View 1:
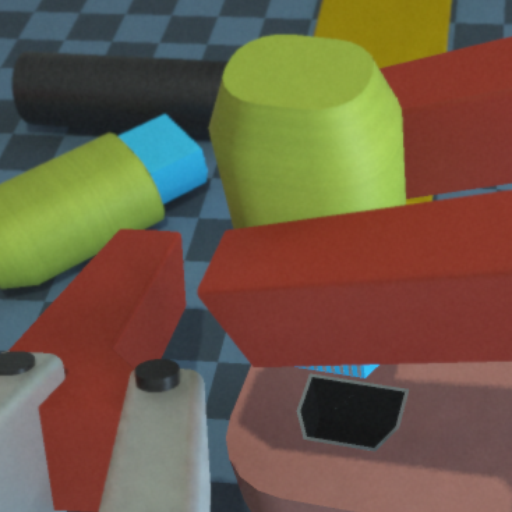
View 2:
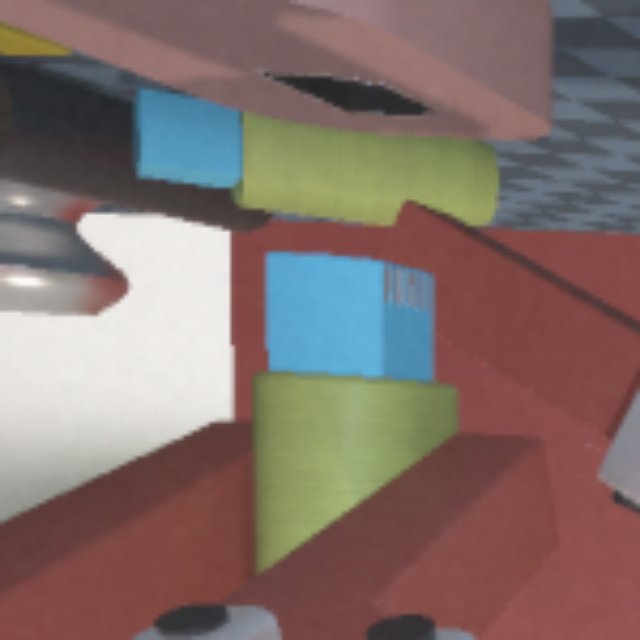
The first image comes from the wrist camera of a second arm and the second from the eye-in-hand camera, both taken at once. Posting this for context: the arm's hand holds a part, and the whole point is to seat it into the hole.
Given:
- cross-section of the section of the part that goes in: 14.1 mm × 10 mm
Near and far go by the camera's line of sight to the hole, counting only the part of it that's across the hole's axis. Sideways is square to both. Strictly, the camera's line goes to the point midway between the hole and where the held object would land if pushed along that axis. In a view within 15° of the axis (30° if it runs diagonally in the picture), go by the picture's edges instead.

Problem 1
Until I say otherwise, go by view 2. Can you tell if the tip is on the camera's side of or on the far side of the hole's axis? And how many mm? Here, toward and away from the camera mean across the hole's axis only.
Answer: far side, 0.2 mm
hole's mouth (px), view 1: (349, 412)
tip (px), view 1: (339, 344)
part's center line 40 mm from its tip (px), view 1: (304, 107)
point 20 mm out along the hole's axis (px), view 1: (337, 330)
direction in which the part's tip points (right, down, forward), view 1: [0.02, 0.62, 0.78]
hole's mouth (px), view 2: (358, 96)
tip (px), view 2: (359, 264)
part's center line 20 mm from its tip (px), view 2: (360, 459)
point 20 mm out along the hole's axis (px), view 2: (360, 297)
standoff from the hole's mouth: 16.6 mm
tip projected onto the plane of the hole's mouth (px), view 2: (358, 96)
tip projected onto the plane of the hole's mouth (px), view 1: (349, 411)
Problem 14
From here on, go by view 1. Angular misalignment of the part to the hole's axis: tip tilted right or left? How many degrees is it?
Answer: 0°
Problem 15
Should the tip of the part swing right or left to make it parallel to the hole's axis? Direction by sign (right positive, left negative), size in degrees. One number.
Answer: 0
